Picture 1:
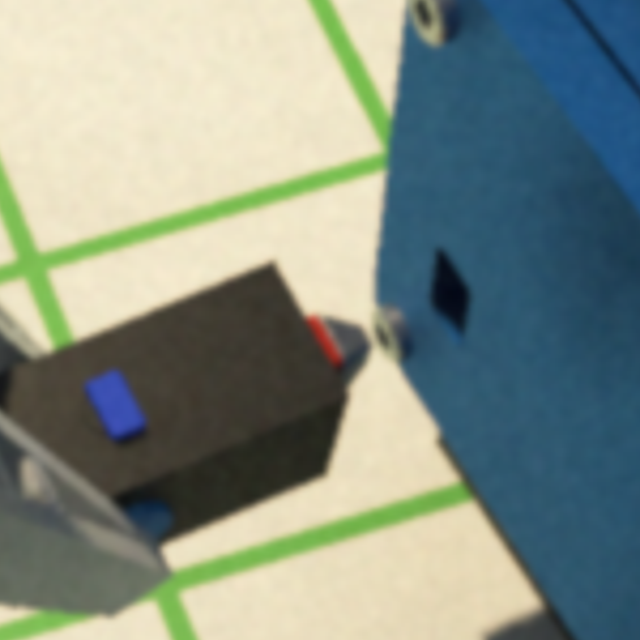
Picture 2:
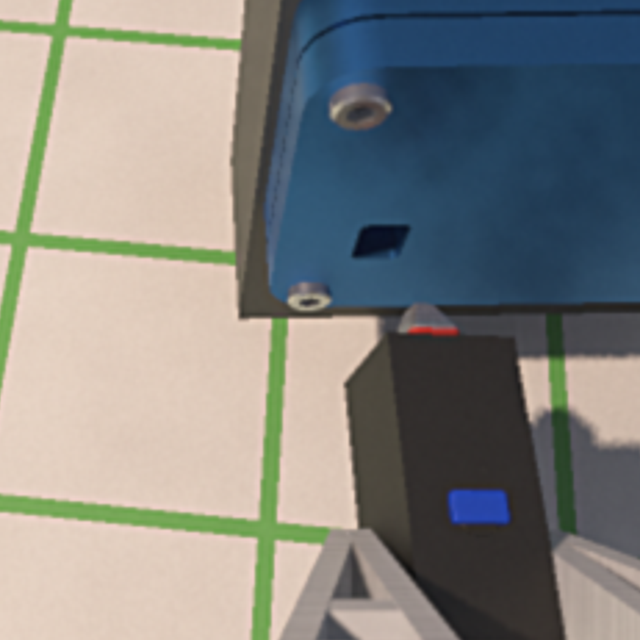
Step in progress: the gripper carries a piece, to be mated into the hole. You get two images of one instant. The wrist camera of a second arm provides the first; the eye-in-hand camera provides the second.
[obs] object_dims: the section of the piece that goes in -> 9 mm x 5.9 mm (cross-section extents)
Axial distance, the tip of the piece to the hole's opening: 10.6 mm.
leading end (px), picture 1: [364, 343]
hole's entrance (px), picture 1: [449, 297]
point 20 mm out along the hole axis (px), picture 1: [255, 379]
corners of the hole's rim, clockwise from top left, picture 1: [437, 241], [472, 291], [461, 352], [428, 303]
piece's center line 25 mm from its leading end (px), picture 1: [112, 449]
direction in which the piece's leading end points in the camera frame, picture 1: [0.91, -0.39, 0.14]
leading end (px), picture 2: [418, 310]
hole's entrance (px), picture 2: [380, 242]
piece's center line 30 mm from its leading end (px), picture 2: [453, 573]
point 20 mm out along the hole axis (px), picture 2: [398, 395]
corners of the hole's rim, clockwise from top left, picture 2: [360, 225], [413, 224], [398, 258], [349, 259]
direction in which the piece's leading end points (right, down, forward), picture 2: [-0.02, -0.89, 0.46]
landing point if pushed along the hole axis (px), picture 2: [407, 230]
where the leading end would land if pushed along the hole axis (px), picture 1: [468, 300]
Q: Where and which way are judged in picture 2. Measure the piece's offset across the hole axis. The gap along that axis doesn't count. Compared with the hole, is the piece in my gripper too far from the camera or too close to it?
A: It's too close to the camera.
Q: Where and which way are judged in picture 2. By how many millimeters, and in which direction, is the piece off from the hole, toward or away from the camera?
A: 2.3 mm toward the camera
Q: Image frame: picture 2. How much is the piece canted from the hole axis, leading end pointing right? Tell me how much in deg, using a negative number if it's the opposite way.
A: 0
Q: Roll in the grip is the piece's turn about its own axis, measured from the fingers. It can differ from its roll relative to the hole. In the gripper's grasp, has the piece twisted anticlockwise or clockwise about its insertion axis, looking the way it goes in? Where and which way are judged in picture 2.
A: Clockwise
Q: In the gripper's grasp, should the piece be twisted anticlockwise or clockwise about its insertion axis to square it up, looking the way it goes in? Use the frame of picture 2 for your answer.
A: Anticlockwise
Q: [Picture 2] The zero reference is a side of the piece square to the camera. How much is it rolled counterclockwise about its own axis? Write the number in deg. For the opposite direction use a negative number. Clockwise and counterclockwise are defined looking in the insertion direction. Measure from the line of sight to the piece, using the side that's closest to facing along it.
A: -23
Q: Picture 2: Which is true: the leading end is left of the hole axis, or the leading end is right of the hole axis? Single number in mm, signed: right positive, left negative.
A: 3.5
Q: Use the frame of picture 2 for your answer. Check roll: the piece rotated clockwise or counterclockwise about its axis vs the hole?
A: clockwise
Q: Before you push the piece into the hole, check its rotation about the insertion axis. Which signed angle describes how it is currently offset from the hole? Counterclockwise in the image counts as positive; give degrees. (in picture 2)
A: -8°
